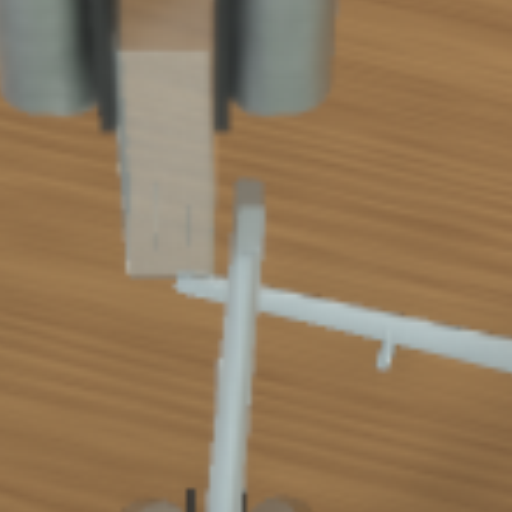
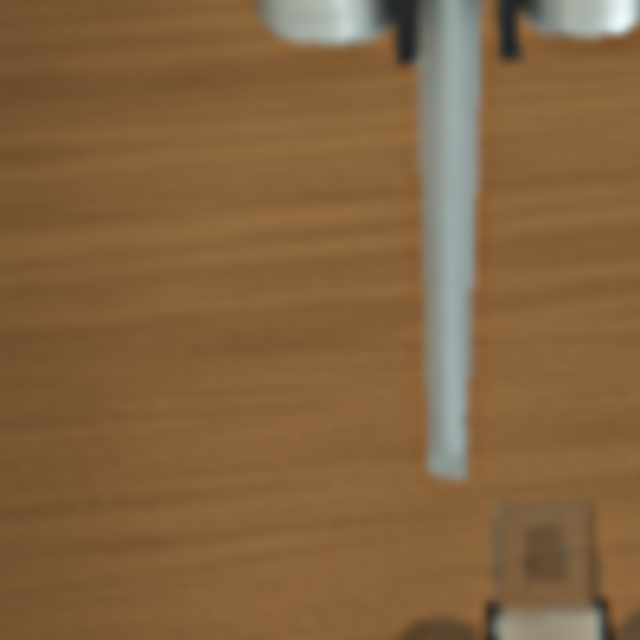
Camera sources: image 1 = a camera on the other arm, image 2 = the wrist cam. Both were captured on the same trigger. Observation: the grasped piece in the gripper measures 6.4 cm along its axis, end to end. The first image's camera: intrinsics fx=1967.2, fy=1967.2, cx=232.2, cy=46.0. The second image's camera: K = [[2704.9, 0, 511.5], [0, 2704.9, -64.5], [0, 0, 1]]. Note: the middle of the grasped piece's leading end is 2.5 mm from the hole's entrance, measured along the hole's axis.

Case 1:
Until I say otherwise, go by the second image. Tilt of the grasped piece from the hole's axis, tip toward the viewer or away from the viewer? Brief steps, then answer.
If it were straight, the grasped piece would be seen about 31° from end-on
It's seen about 27° from end-on
Its rear end leans 31 - 27 = 4° toward the viewer, so its tip points away from the viewer
Final answer: away
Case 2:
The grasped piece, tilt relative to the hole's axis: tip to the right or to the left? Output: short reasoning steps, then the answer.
Tip at (447, 456)
30 mm back along its center line: (448, 190)
If it were straight, that would be at (419, 162)
The difference has a component of 27.0 px to the right
At about 19.03 px/mm, that's 27.0 / 19.03 = 1.4 mm
Its rear end leans asin(1.4 / 30) = 3° that way, so its tip points to the left
Final answer: left
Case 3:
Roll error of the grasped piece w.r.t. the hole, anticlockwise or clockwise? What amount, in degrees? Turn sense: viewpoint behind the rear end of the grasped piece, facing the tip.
clockwise, 1°
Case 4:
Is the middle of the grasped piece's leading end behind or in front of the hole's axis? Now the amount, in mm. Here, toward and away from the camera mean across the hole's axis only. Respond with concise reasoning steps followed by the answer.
The second image: tip at (447, 456), hole at (544, 553)
The first image: tip at (251, 193), hole at (172, 233)
Let g be the gap along the axis, d the offset away from the second image's camera, and s the offset to the right in the second image
s ≈ -5.5 mm
In the second image it looks 6.0 mm out along the axis: 0.48 g + 0.88 d + 0.03 s = 6.0
In the first image it looks -2.7 mm out along the axis: 0.59 g - 0.81 d - 0.07 s = -2.7
Solving: g = 2.5 mm, d = 5.6 mm
Final answer: behind, 5.6 mm
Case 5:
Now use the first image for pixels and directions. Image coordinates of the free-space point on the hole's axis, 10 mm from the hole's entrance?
(175, 312)
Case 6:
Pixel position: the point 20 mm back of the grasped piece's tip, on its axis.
(237, 354)
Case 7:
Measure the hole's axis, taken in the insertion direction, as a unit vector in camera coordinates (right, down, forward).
[0.00, -0.66, -0.75]
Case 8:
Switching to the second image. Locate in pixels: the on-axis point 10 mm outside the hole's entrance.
(541, 467)
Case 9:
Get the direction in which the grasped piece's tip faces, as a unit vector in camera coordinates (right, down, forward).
[-0.02, 0.62, 0.79]
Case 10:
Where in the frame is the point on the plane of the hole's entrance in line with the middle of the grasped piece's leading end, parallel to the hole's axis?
(449, 477)
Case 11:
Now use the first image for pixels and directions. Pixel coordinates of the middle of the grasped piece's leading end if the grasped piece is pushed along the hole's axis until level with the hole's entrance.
(251, 172)
